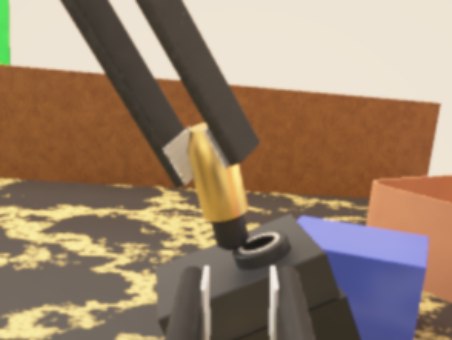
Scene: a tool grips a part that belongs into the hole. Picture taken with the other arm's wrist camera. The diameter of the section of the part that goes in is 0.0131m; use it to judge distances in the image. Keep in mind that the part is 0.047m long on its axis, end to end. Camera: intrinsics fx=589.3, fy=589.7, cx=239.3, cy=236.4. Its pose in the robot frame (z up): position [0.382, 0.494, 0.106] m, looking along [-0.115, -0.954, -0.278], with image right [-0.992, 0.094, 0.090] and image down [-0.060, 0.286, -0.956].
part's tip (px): [233, 244]
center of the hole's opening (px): [258, 242]
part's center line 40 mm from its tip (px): [210, 145]
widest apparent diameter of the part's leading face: 24 px
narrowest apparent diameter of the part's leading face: 10 px
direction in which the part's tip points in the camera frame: [0.21, 0.89, 0.40]
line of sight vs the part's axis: 66°
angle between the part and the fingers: 17°
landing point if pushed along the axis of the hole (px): [234, 246]
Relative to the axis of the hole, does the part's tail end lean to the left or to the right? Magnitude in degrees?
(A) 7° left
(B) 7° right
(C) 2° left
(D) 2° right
B
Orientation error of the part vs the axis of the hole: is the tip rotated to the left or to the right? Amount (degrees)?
left, 7°
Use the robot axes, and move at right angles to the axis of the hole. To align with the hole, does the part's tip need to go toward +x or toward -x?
-x
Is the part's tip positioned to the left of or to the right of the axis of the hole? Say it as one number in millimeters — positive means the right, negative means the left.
-9.1
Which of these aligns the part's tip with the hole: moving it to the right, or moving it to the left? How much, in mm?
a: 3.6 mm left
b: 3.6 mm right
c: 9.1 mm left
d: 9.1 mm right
d
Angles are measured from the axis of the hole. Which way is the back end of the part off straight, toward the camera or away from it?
Toward the camera, by 5°.
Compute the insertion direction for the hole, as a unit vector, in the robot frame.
[-0.43, -0.03, -0.90]
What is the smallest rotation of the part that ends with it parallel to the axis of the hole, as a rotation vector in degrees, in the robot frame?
[4, 7, -2]
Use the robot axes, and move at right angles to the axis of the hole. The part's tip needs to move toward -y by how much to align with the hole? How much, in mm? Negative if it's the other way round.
-5.6
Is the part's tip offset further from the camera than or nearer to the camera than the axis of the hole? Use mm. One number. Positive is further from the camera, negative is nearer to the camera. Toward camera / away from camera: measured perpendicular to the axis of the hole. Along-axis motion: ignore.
5.7
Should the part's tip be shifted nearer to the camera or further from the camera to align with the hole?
nearer
